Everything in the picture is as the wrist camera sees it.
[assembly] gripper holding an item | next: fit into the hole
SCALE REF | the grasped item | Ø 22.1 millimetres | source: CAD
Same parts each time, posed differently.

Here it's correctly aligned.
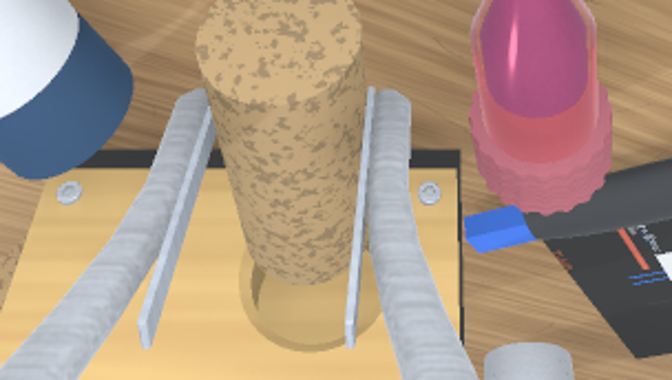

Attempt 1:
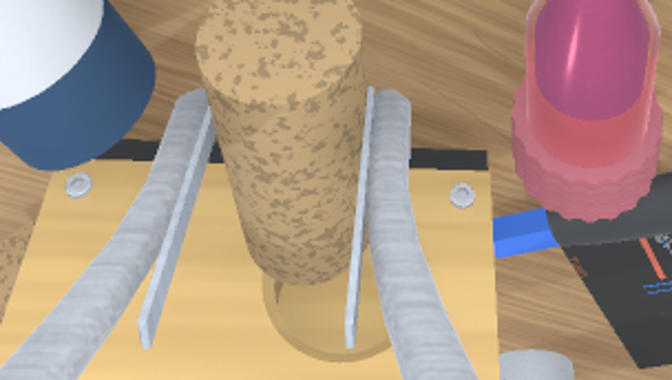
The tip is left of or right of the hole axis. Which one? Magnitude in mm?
left, 6 mm
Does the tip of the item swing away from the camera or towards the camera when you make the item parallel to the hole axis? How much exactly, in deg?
away, 1°
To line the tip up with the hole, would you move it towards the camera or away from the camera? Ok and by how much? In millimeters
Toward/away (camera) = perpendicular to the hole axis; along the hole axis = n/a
towards, 6 mm
